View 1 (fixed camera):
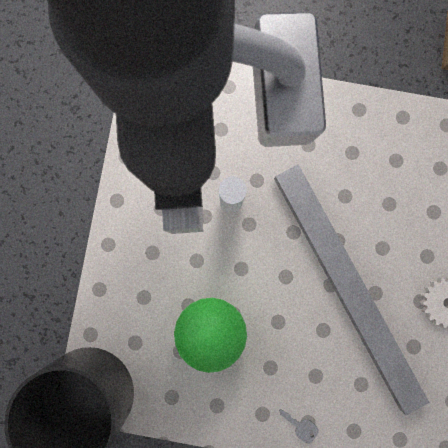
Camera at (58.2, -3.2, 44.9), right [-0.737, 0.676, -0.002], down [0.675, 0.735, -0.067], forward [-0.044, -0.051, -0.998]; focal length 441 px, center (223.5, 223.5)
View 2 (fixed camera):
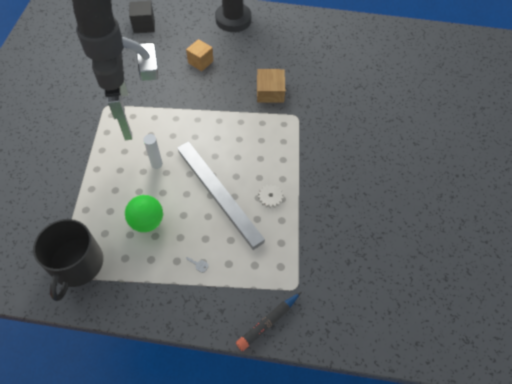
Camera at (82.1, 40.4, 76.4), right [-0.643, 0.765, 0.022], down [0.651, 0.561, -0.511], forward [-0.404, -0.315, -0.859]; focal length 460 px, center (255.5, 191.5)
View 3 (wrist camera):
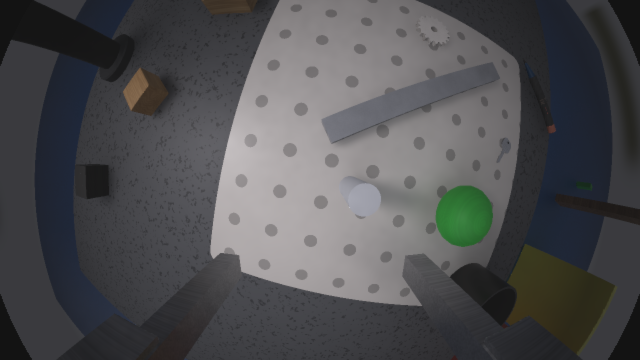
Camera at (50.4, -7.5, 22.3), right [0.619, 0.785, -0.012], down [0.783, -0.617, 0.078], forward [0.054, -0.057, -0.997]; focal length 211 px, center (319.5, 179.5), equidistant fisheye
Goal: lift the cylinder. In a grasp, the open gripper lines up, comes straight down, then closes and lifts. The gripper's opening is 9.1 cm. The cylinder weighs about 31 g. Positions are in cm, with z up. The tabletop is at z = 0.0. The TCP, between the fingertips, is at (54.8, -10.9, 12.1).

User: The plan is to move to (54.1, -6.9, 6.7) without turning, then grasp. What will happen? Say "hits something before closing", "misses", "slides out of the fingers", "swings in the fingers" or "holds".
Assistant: holds

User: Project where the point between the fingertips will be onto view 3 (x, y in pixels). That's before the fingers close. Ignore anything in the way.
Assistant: (359, 197)
